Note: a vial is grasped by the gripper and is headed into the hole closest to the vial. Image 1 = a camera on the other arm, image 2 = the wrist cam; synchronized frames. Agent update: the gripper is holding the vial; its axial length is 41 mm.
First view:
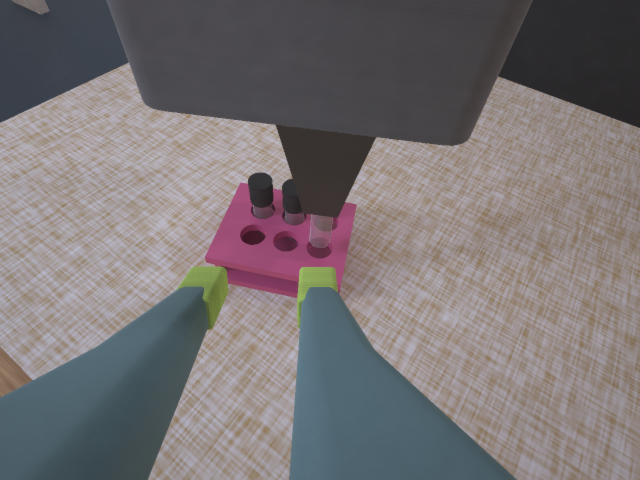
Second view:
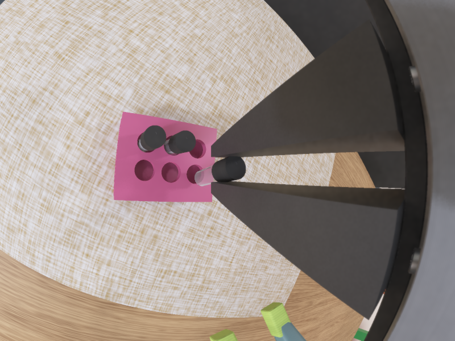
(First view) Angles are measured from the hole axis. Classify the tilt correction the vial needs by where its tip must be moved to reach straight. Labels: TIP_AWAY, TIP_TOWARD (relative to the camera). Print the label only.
TIP_AWAY

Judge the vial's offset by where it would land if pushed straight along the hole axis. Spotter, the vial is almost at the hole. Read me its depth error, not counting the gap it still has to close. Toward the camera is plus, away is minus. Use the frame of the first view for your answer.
+3 mm
